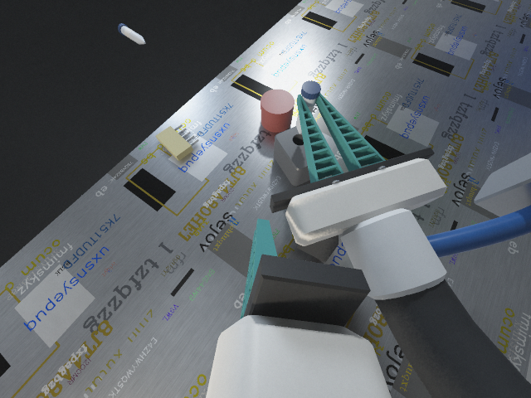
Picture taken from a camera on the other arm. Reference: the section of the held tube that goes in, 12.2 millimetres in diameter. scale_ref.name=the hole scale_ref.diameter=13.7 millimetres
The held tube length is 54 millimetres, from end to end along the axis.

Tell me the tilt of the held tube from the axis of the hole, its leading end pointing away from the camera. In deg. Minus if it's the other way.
-0.9
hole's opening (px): [299, 139]
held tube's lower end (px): [300, 132]
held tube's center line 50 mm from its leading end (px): [310, 90]
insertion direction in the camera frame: [0.00, 0.42, 0.91]
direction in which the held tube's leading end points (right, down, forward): [-0.03, 0.43, 0.90]
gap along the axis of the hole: 9 mm
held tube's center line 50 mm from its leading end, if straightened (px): [309, 91]
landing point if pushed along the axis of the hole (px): [299, 138]
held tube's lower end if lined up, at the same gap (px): [300, 134]
